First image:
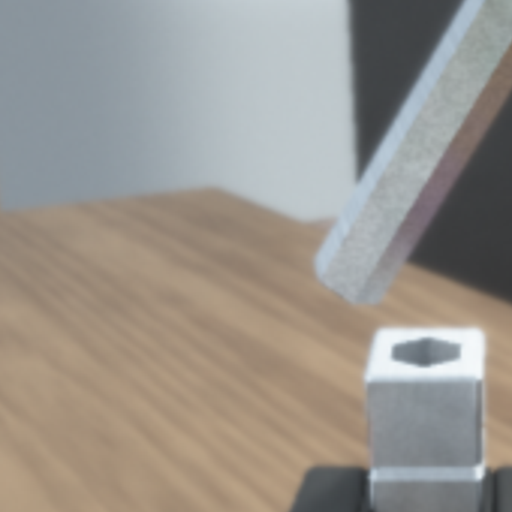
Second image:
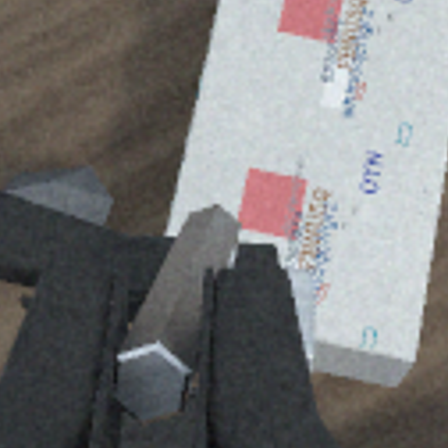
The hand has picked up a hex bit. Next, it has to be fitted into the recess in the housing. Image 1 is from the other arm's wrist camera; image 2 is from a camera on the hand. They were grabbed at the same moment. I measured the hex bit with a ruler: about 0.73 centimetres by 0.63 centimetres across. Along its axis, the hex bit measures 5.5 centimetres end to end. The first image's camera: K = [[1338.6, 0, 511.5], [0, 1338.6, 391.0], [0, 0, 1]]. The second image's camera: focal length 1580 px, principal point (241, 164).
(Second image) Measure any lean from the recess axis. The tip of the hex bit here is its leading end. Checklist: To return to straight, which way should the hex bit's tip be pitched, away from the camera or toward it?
The tip should be pitched 31° toward the camera.
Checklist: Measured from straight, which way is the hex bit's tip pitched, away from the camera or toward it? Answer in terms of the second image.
The tip is pitched 31° away from the camera.
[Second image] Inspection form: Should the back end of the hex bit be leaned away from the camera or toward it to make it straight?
The back end should be leaned 31° away from the camera.
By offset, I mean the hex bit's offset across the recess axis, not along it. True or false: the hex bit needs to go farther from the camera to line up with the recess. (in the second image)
False
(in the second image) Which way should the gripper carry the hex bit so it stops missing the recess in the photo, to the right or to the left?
It should carry it to the right.
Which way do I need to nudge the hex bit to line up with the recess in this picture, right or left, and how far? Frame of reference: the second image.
Right, 5 mm
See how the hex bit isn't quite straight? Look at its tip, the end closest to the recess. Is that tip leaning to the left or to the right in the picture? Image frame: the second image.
Right
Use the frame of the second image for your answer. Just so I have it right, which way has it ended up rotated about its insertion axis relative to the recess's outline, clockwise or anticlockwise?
Anticlockwise
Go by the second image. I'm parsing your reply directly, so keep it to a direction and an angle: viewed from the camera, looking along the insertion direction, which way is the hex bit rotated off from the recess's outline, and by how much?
counterclockwise 18°
